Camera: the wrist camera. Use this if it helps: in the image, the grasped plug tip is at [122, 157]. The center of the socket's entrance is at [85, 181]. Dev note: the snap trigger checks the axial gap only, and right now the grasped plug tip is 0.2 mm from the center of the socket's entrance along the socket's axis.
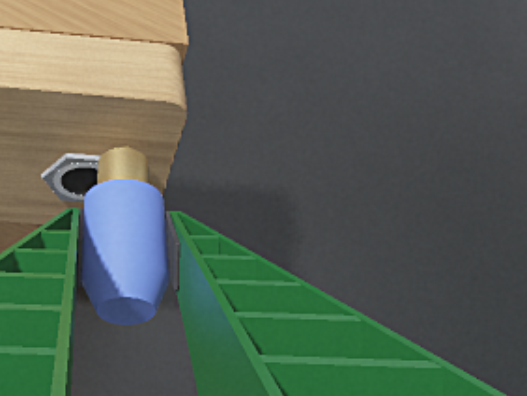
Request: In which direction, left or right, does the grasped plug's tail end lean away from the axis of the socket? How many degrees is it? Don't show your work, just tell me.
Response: Right, 0.1°
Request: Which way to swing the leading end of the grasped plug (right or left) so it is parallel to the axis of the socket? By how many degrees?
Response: Right, 0.1°
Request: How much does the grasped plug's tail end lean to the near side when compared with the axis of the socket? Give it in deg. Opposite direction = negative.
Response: +0.5
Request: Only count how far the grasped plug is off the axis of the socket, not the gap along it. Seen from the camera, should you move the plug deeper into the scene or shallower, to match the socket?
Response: Deeper
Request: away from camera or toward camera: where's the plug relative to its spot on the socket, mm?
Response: toward camera, 12.1 mm
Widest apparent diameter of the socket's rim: 49 px
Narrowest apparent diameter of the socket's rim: 29 px
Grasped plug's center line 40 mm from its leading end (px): [125, 304]
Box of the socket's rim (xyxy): [60, 166, 110, 195]
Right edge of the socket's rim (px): [110, 182]
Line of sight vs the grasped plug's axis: 53.7°
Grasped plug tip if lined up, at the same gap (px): [85, 182]
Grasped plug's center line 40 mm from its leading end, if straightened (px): [125, 305]
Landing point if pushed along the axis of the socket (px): [122, 156]
